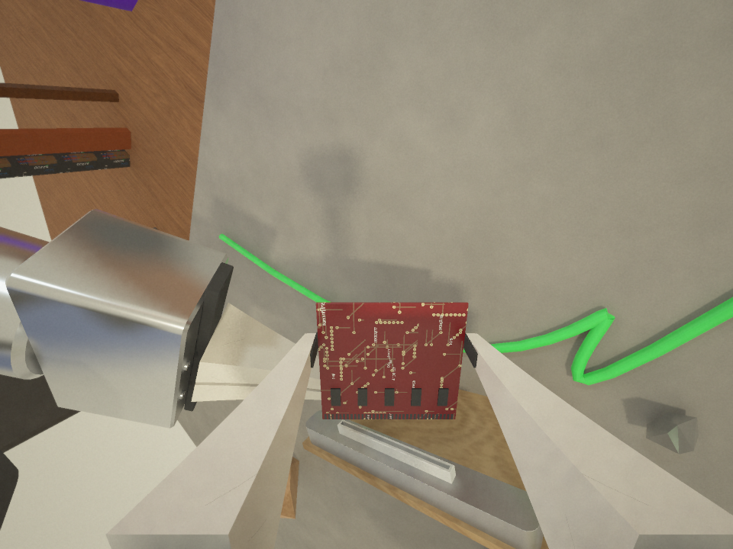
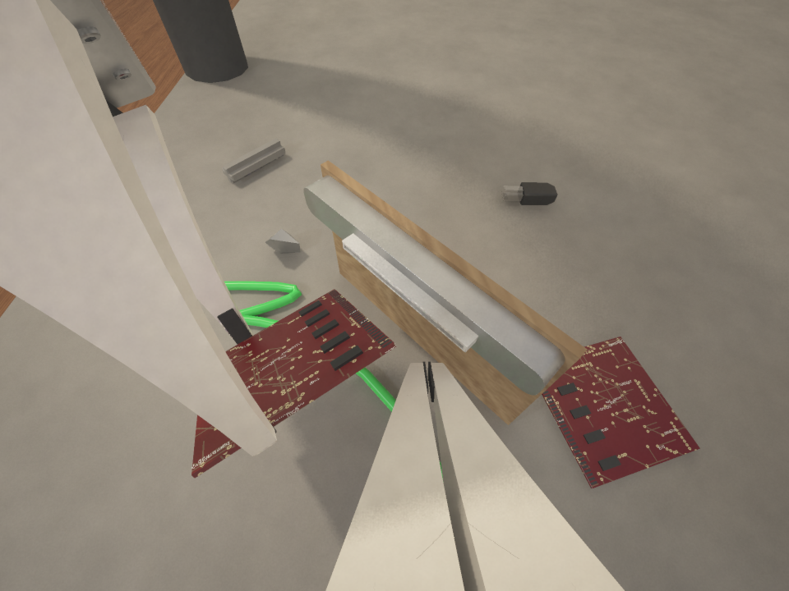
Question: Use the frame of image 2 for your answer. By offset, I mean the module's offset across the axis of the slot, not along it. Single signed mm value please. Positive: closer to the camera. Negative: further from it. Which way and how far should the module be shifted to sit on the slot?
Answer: 1.5
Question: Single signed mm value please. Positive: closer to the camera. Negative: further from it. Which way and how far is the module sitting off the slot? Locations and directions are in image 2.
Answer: -1.5
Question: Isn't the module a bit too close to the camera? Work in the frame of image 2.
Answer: No
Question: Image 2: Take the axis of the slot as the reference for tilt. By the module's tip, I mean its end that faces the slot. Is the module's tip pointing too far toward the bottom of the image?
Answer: Yes
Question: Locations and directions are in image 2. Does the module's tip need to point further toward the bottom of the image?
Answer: No
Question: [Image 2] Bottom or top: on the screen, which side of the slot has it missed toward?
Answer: top
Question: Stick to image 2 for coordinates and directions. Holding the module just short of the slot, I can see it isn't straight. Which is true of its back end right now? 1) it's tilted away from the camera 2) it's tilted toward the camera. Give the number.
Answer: 1
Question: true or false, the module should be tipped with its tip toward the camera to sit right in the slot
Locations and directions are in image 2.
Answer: false
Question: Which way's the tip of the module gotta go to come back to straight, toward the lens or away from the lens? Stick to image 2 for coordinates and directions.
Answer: Away
